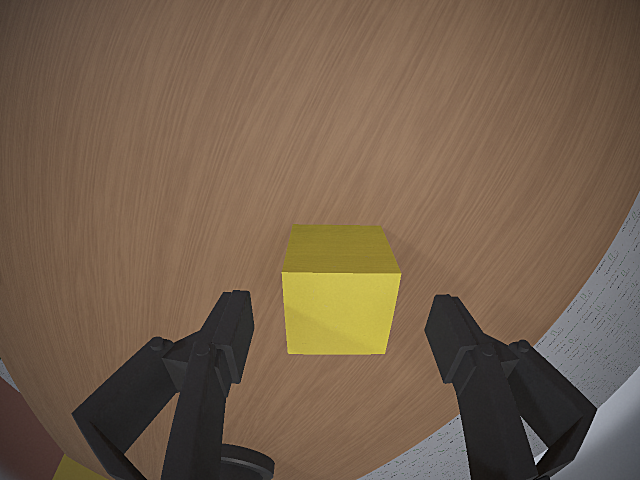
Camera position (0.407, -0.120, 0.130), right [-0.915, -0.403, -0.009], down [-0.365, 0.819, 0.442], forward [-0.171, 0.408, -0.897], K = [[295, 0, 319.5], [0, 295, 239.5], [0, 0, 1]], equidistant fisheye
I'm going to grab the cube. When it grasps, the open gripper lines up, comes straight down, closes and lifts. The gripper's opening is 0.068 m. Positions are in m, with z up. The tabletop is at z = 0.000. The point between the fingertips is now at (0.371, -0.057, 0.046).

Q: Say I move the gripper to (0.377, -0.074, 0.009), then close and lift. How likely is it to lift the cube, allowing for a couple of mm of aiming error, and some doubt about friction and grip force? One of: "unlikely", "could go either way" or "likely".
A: likely

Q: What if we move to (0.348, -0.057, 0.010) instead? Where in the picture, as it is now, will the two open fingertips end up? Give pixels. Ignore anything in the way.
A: (312, 280) and (443, 281)

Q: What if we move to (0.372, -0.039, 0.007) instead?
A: (256, 285) and (386, 289)

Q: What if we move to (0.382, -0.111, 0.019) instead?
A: (285, 150) and (456, 162)

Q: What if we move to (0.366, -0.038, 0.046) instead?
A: (253, 344) and (413, 346)
